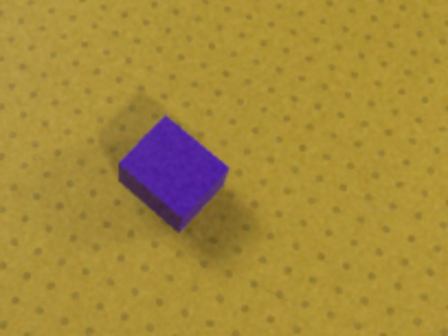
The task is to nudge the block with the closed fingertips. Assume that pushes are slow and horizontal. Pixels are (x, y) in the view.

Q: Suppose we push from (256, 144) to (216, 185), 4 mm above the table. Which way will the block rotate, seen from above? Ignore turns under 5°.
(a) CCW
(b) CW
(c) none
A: b
